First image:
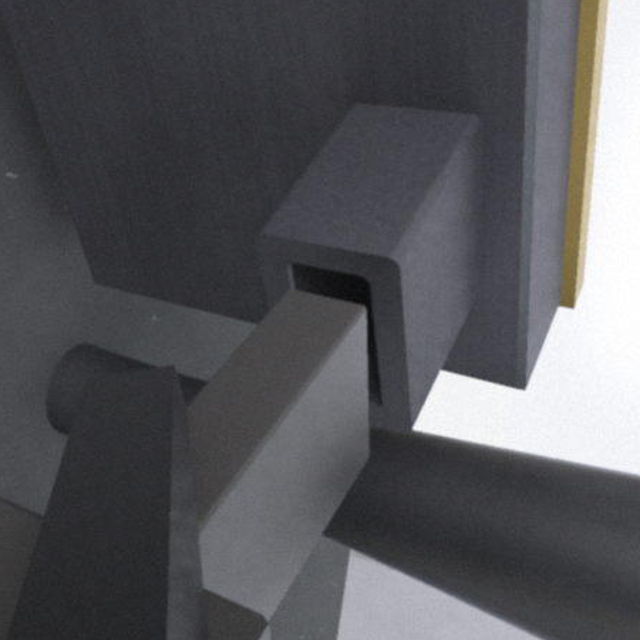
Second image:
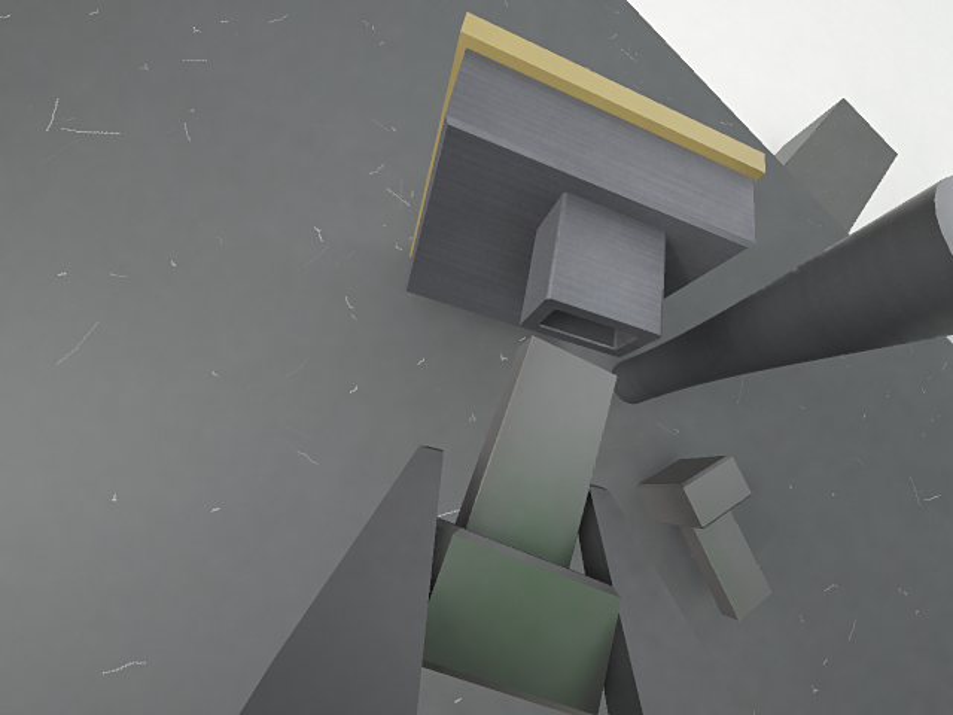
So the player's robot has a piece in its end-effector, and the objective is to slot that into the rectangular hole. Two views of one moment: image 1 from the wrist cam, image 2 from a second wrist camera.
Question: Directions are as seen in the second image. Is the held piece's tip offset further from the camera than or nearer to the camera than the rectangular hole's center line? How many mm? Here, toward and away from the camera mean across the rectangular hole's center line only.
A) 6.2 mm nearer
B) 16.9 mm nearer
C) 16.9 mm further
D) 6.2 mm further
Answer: A
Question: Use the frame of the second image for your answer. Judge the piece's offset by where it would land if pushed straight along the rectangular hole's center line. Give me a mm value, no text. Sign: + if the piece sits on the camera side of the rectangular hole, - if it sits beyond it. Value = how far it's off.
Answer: 6.2
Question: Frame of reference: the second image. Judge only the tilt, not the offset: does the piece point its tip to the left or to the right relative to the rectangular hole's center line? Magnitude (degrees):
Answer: Right, 8°
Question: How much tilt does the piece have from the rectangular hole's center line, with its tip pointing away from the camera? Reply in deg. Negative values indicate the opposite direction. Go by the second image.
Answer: 4
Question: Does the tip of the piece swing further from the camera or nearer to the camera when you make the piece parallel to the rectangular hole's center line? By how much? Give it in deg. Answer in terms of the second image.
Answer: Nearer, 4°
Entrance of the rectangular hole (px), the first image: (336, 337)
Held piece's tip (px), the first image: (329, 375)
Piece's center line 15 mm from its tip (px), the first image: (255, 477)
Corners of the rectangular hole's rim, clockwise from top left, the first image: (289, 264), (366, 279), (379, 406), (310, 387)
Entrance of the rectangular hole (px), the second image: (587, 331)
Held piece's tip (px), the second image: (566, 361)
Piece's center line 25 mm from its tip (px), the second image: (527, 488)
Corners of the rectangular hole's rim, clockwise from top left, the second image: (538, 325), (556, 310), (638, 337), (615, 349)
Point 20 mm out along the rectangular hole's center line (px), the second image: (576, 422)
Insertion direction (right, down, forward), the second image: [0.19, -0.92, 0.34]
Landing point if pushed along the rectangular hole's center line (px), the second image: (572, 315)
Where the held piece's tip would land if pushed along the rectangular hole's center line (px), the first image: (368, 307)
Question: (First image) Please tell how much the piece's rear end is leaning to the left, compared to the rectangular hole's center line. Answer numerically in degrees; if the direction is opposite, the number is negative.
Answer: 4
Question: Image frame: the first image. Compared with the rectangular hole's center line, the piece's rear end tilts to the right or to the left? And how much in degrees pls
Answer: Left, 4°
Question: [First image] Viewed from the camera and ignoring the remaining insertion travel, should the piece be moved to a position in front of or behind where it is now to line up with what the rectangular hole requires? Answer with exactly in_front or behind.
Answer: behind
